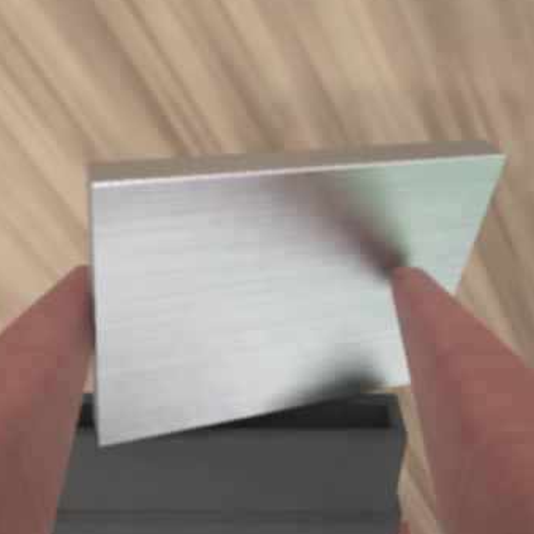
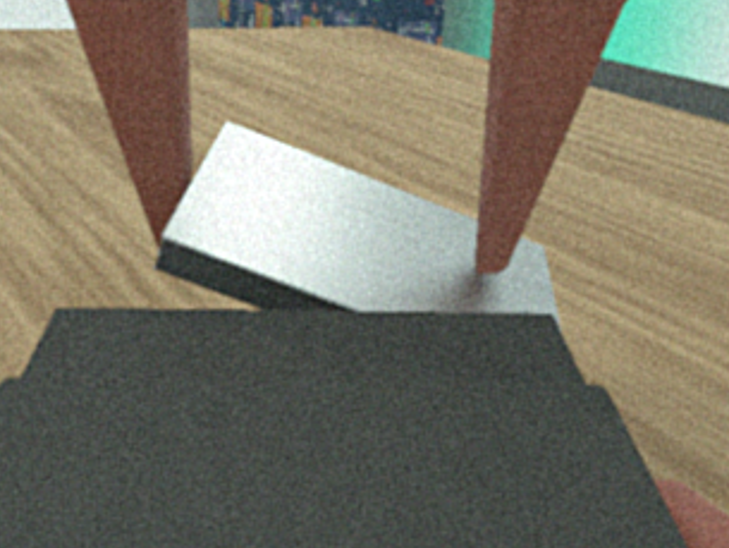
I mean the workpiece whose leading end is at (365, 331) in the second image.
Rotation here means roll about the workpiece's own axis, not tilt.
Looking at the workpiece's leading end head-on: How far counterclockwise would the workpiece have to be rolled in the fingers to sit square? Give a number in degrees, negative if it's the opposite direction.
19
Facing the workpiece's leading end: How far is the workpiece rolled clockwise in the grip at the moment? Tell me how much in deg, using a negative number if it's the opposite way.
19
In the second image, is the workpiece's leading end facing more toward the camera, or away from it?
toward
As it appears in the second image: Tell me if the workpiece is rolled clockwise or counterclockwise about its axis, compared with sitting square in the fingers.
clockwise
